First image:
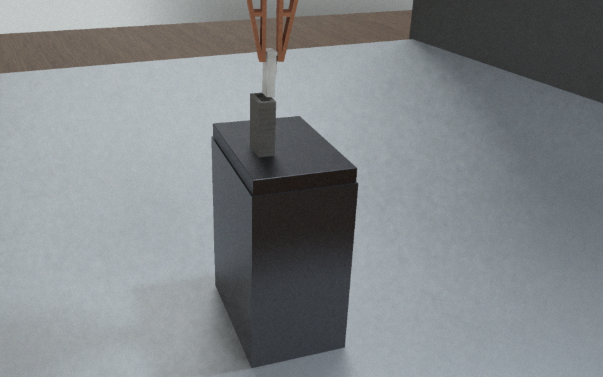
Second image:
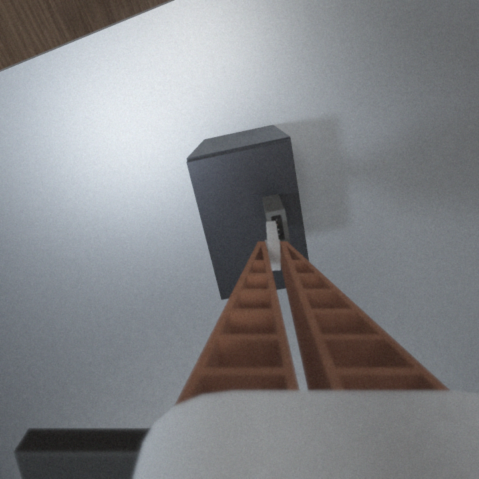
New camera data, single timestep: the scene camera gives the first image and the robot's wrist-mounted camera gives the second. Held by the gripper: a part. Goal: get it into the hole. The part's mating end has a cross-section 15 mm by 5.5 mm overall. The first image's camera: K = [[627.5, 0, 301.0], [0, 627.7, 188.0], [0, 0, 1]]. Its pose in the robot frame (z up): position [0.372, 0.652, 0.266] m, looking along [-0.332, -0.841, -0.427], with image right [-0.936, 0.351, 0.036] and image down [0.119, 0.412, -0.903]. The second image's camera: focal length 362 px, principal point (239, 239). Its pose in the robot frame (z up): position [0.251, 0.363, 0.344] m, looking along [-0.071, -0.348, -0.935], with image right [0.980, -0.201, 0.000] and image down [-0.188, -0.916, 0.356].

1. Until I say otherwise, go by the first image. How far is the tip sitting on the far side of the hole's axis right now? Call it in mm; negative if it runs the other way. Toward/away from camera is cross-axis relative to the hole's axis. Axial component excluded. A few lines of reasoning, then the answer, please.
The first image: tip at (268, 94), hole at (262, 97)
The second image: tip at (271, 233), hole at (278, 228)
Let g be the gap along the axis, d the offset away from the first image's camera, and s the offset to the right in the first image
s ≈ 3.5 mm
In the first image it looks 1.7 mm out along the axis: 0.96 g + 0.3 d = 1.7
In the second image it looks 1.7 mm out along the axis: 0.34 g + 0.86 d - 0.39 s = 1.7
Solving: g = 0.7 mm, d = 3.3 mm
=> 3.3
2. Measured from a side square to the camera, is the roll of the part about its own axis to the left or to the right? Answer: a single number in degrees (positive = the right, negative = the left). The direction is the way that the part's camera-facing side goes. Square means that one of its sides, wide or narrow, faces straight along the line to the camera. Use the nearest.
11
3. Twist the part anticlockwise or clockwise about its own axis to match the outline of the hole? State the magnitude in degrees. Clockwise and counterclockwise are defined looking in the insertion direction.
Anticlockwise, 7°
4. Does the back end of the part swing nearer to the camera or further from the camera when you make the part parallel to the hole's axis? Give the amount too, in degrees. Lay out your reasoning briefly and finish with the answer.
If it were straight, the part would be seen about 73° from end-on
It's seen about 78° from end-on
Its back end leans 78 - 73 = 5° further from the camera, so its tip points nearer to the camera
=> Nearer, 5°
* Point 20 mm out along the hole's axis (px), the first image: (263, 65)
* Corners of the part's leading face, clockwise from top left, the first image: (261, 92), (270, 92), (275, 97), (266, 97)
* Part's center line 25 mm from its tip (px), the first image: (269, 54)
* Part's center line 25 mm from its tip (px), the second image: (274, 253)
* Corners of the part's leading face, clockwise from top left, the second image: (265, 221), (275, 220), (276, 244), (267, 245)
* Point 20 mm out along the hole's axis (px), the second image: (282, 240)
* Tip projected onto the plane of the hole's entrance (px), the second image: (271, 232)
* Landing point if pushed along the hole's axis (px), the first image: (268, 96)
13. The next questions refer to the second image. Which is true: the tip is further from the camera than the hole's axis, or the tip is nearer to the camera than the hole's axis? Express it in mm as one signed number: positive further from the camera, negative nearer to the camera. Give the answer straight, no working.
1.6
